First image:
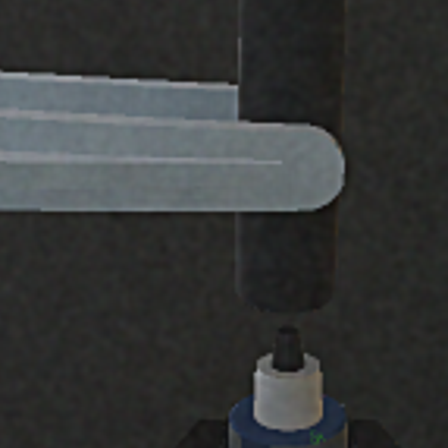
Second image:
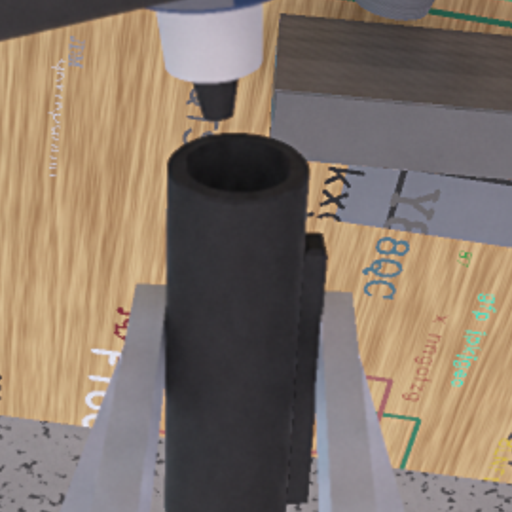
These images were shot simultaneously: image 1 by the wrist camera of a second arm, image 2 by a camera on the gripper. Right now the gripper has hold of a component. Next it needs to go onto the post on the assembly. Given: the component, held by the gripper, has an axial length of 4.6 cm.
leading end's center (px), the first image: (285,291)
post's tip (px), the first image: (288,330)
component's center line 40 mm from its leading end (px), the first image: (292,24)
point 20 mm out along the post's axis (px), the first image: (288,202)
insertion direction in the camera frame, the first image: [0.00, 1.00, 0.08]
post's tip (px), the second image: (218,114)
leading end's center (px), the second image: (238,165)
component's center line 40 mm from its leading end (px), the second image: (227,461)
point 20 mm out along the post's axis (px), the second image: (231,281)
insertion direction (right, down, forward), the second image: [-0.04, -0.88, -0.48]
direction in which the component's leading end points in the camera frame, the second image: [0.06, -0.86, -0.50]
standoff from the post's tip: 5.7 mm
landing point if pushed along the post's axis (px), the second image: (234,115)
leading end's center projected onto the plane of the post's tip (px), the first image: (285,326)

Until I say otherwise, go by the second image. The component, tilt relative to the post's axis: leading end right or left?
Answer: right

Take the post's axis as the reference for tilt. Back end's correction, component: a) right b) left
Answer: a

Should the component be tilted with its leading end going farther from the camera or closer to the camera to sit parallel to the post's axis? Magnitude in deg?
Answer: farther, 1.7°
